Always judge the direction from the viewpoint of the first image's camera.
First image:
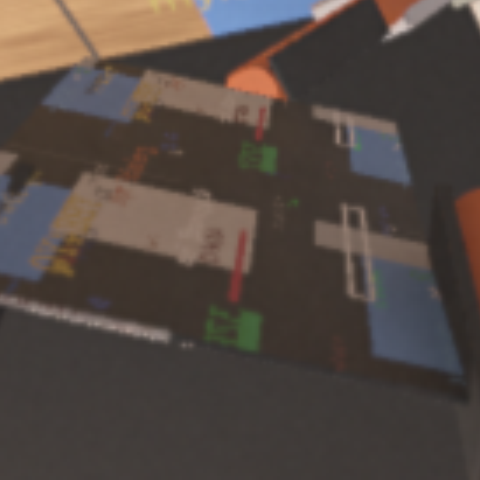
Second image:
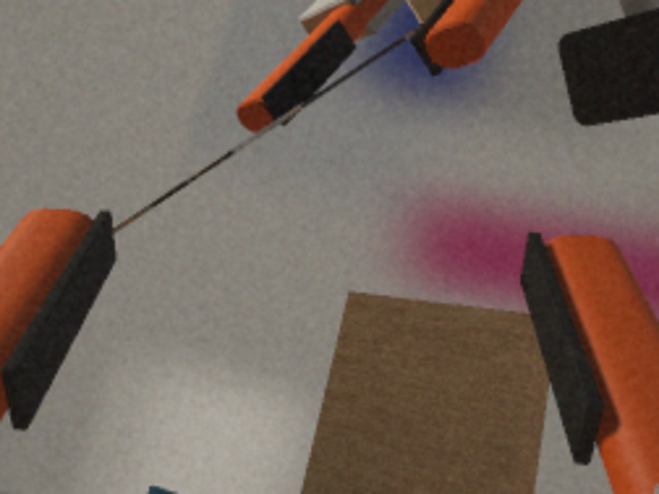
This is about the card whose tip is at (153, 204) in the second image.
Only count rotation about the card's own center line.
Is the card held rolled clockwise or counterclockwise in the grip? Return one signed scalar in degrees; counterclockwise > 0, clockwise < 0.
-9.8
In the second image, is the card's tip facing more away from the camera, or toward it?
Toward
